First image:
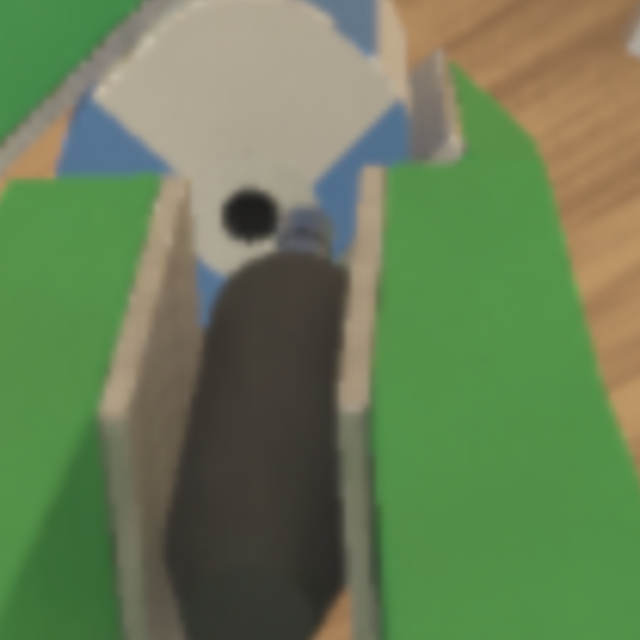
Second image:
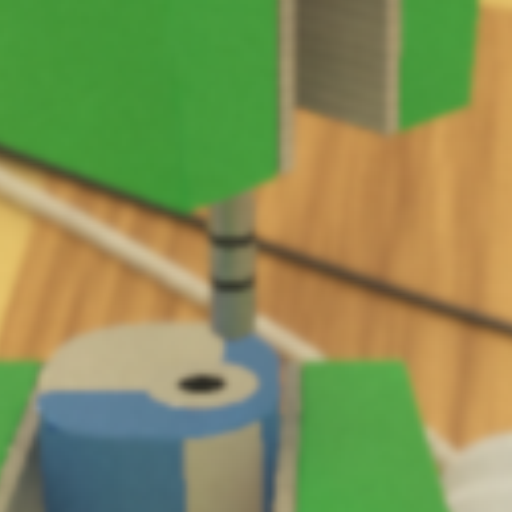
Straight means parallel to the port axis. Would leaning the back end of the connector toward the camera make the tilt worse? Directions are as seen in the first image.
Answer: No
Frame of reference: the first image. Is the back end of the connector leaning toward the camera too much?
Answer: No
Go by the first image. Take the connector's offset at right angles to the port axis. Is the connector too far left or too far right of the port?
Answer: right
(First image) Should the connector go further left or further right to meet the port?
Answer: left
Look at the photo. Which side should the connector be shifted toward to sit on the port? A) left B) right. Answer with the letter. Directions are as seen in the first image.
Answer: A
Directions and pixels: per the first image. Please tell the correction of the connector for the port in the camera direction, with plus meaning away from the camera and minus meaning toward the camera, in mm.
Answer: +0.6 mm
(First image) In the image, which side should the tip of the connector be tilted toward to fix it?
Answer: Left
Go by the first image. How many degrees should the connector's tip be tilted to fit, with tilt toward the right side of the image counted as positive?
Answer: -2°
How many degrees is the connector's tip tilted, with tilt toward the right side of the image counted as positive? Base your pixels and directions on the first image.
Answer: 2°
